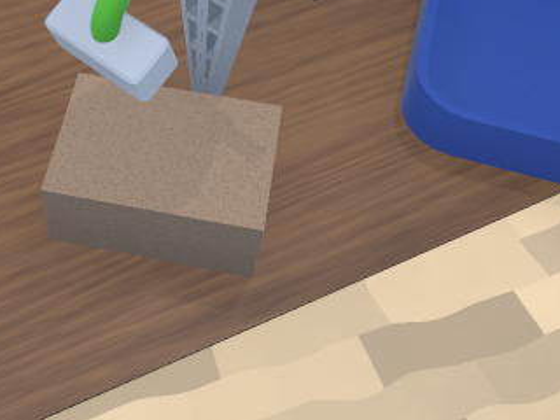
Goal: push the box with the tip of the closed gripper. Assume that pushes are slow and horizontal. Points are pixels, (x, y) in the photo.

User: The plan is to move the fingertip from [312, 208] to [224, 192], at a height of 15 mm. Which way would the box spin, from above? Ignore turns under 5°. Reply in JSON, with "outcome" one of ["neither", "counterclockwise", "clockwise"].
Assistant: {"outcome": "neither"}

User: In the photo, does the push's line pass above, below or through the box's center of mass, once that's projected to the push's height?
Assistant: Through it

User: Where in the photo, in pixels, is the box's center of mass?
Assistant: [164, 173]

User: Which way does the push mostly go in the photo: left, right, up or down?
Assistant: left
